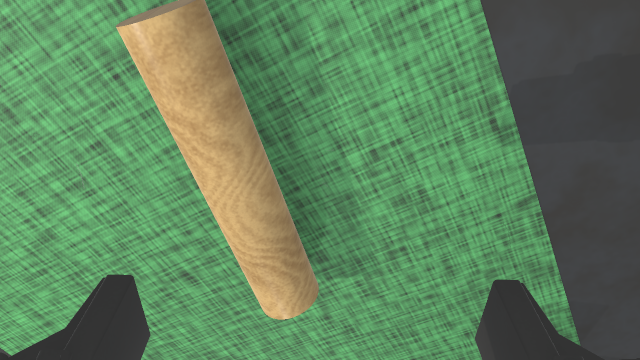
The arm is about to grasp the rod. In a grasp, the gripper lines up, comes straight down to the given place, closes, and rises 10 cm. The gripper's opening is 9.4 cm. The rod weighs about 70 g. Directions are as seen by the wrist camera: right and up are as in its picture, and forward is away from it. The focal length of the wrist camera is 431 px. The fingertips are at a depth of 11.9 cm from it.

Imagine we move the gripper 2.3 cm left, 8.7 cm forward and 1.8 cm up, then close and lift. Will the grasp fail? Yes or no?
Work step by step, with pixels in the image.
Open fingertips: (169, 215) and (366, 218)
Their height above the table: 1.1 cm
Way in: clear.
The fingers overlap it by 2.1 cm from their tips.
Width at the pads: 4.0 cm
Once gripped, the pads press on it head-on.
Weight: about 70 g
Center of mass: (237, 180), 2.5 cm horizontally from the middle of where it's gripped
The pads can hold that.
Answer: No

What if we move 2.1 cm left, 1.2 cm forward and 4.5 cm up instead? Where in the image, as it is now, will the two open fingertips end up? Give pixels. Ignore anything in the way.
(90, 146) and (400, 151)

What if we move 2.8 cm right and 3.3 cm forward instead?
(259, 279) and (525, 282)

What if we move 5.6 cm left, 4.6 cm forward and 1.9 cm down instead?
(45, 320) and (292, 323)

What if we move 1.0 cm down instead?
(143, 341) and (482, 345)

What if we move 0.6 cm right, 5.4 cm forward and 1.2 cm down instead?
(212, 295) and (445, 298)

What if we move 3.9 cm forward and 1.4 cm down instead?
(186, 312) and (442, 315)

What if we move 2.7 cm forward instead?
(175, 283) and (453, 286)
